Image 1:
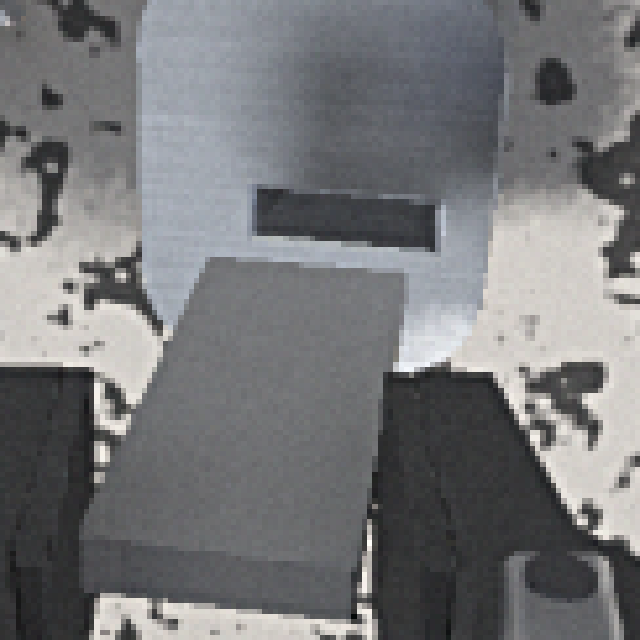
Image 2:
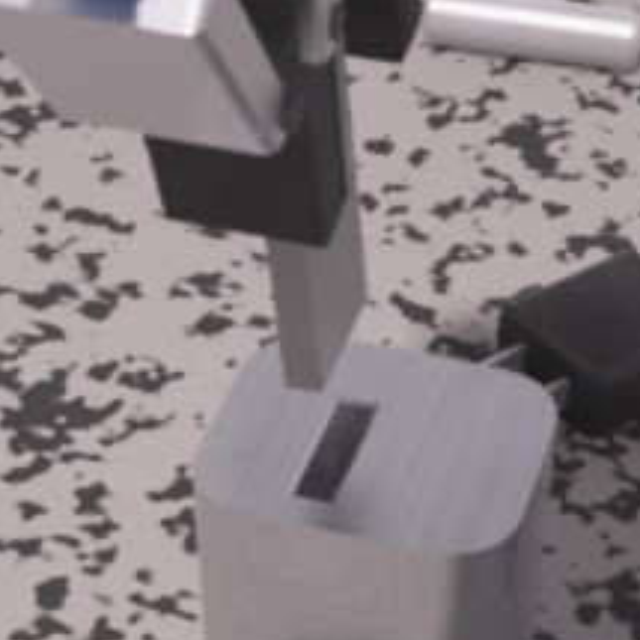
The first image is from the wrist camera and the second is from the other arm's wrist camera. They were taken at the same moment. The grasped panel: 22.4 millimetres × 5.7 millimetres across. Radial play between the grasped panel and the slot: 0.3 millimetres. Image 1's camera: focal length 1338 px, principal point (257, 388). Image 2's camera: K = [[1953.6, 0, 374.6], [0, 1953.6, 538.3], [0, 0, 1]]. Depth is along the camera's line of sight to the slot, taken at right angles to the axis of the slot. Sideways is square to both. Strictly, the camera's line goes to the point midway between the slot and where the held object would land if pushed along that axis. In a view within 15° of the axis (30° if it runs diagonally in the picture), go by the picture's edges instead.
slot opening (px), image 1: (344, 220)
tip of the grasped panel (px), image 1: (306, 286)
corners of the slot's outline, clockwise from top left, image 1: (254, 188), (439, 204), (435, 253), (253, 236)
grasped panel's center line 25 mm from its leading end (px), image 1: (271, 398)
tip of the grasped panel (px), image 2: (327, 342)
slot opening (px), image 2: (334, 448)
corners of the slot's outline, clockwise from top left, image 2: (338, 398), (376, 406), (331, 500), (291, 492)
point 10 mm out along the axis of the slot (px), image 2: (334, 397)
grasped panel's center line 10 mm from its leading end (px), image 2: (321, 287)
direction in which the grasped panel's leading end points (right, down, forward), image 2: [0.07, 0.71, 0.70]
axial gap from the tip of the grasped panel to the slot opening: 19 mm
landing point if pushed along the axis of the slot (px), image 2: (328, 441)
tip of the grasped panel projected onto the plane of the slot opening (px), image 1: (333, 230)
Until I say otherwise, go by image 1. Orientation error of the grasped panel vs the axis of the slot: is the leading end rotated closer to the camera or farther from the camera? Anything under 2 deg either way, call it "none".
closer
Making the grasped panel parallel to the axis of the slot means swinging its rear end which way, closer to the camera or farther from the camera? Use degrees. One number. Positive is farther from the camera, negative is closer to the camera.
-3
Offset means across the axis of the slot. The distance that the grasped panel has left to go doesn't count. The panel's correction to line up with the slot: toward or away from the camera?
Toward
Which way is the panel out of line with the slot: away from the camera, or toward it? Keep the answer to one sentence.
It is out of line away from the camera.
